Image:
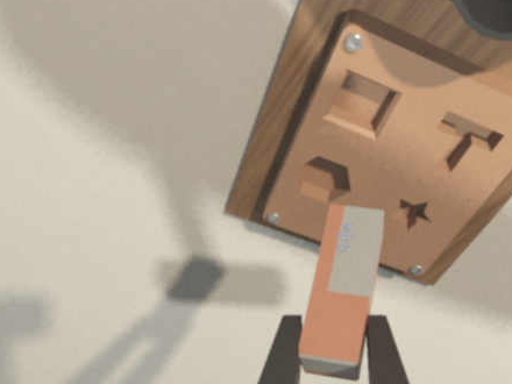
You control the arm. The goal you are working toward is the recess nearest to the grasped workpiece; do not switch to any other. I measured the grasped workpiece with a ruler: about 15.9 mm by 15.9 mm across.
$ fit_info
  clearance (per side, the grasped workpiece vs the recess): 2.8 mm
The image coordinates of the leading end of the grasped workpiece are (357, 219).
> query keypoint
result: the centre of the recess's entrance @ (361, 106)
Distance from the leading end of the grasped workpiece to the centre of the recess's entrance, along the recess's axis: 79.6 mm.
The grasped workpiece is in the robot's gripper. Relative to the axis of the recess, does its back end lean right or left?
left
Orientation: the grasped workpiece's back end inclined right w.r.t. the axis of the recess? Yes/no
no
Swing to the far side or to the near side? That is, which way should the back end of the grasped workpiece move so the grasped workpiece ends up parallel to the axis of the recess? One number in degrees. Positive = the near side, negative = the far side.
16
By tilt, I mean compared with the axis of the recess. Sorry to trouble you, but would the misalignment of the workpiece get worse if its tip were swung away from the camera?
No
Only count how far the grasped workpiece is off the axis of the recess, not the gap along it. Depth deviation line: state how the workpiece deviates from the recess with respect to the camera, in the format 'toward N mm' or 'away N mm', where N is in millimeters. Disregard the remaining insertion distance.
toward 11.1 mm
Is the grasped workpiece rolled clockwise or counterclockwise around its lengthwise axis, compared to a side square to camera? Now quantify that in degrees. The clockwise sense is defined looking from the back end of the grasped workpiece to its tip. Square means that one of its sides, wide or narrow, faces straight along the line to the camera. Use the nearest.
counterclockwise, 7 degrees
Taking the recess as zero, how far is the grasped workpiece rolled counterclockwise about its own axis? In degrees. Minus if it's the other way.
23
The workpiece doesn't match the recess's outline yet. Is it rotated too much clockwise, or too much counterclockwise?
It's rotated too much counterclockwise.
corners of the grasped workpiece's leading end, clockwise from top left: (333, 203), (381, 209), (380, 234), (336, 228)
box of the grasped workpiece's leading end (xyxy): [333, 203, 381, 234]
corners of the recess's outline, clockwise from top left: (347, 74), (396, 95), (374, 135), (328, 116)
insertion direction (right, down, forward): [0.10, -0.74, 0.66]
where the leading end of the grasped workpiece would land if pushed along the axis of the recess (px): (372, 82)
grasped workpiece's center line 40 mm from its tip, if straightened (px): (346, 325)
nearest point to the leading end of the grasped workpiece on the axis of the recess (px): (344, 243)
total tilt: 16 degrees
